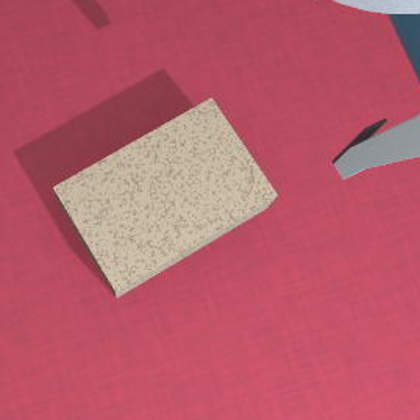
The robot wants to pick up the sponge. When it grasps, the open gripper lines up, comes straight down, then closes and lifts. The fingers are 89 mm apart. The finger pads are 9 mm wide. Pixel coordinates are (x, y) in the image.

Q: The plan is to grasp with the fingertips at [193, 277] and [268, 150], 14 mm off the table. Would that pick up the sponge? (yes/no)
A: no
